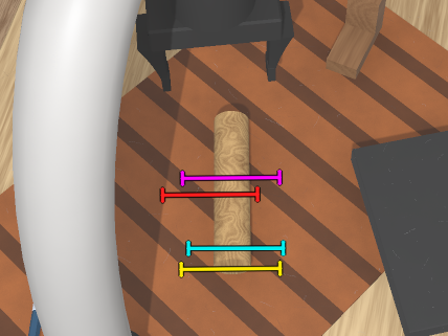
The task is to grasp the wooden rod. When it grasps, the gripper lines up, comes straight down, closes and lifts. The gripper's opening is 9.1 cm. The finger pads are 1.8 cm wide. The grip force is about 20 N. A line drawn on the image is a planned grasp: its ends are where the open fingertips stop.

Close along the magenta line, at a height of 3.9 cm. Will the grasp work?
No
